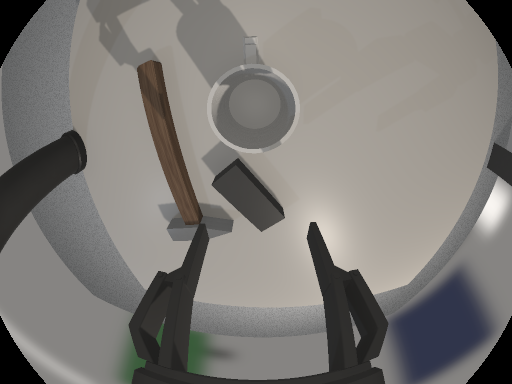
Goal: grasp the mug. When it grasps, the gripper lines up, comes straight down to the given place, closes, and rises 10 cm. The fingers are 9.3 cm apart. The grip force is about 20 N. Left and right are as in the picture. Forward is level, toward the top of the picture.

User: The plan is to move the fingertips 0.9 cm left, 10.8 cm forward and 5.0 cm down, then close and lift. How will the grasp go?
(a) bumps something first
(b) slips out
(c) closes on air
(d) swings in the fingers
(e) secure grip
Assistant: e

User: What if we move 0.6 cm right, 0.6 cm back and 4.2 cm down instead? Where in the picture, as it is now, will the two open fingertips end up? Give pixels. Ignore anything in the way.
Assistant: [221, 210] and [303, 208]

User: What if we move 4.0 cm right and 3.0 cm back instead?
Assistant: [251, 254] and [337, 249]

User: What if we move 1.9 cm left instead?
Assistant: [188, 230] and [288, 231]

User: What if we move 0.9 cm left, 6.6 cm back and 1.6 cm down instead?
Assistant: [212, 260] and [287, 260]
